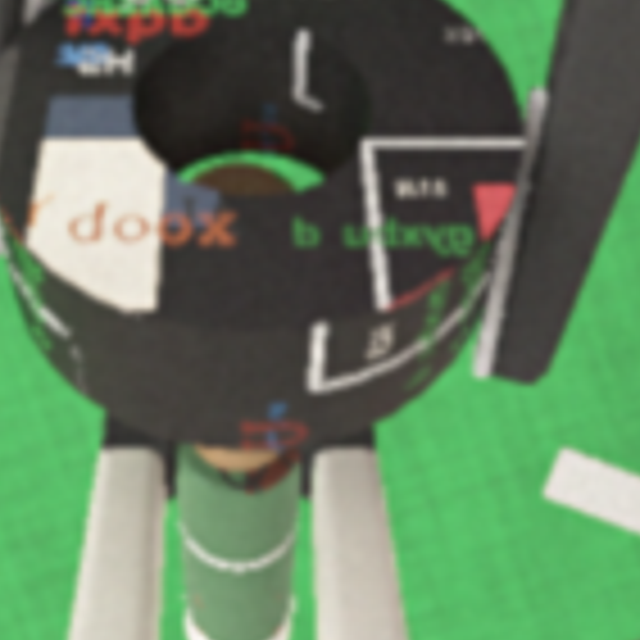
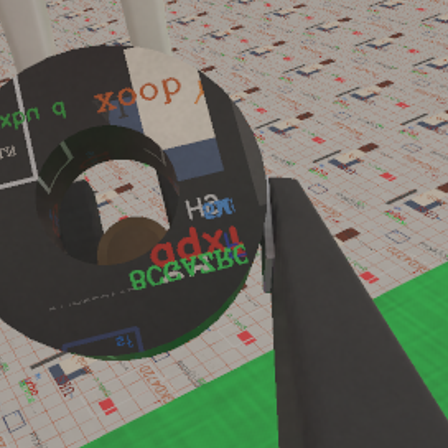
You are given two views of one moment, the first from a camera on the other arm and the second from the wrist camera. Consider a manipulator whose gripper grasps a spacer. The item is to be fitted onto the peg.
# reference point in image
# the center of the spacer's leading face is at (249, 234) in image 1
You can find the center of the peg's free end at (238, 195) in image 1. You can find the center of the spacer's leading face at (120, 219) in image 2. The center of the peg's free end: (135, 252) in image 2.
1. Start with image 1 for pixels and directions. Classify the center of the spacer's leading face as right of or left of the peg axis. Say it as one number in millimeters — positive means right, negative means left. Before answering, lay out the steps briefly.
Leading end at (249, 234), peg at (238, 195)
Gap along the axis ≈ 1.0 mm
Pushed straight on, it lands at (249, 241)
Its miss has a component of 11.3 px right
Scale that way ≈ 10.89 px/mm
Offset = 11.3 / 10.89 = 1.0 mm
Answer: +1.0
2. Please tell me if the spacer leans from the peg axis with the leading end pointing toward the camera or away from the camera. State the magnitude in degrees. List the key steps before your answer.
Leading end at (249, 234)
10 mm back along its center line: (250, 159)
If it were straight, that would be at (250, 159)
The difference has a component of 0.0 px away from the camera
At about 8.94 px/mm, that's 0.0 / 8.94 = 0.0 mm
Its tail end leans asin(0.0 / 10) = 0° that way
Answer: 0°
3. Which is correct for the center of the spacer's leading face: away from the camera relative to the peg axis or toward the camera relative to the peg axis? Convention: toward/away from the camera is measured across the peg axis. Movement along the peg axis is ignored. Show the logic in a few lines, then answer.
Leading end at (249, 234), peg at (238, 195)
Gap along the axis ≈ 1.0 mm
Pushed straight on, it lands at (249, 241)
Its miss has a component of 45.2 px toward the camera
Scale that way ≈ 8.5 px/mm
Offset = 45.2 / 8.5 = 5.3 mm
Answer: toward
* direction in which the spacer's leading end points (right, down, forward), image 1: [0.00, 0.70, 0.71]
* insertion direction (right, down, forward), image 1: [0.00, 0.70, 0.71]
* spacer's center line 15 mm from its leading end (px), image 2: (108, 196)
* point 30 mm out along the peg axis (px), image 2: (112, 209)
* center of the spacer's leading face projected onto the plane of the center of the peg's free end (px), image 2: (121, 221)
